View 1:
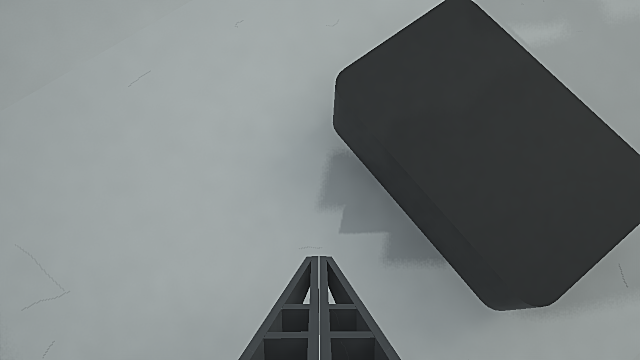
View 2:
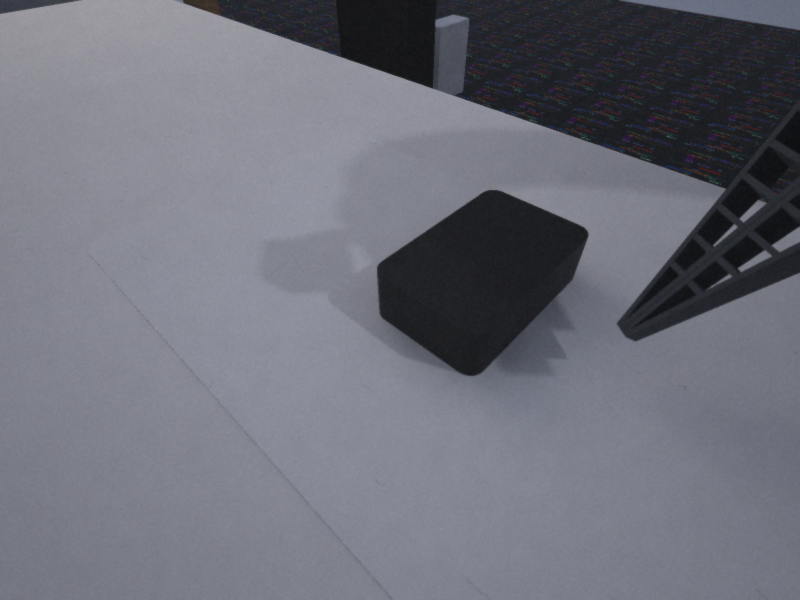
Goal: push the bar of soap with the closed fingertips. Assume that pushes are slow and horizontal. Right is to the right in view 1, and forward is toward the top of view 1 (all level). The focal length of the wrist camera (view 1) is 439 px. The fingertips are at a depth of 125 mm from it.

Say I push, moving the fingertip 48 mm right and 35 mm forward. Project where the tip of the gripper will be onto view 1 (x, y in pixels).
(472, 154)

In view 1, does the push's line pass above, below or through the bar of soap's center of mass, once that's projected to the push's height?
Through it

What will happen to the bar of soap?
It slides along with almost no turn.
